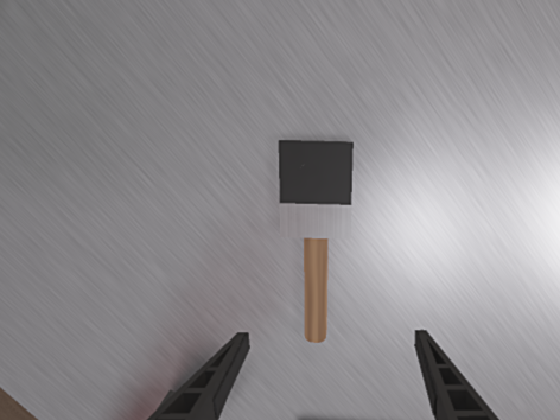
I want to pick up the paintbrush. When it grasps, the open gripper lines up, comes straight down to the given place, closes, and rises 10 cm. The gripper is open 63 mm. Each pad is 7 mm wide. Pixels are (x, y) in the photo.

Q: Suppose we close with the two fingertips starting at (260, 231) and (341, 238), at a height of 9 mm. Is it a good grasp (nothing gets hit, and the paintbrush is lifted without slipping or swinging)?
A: No.
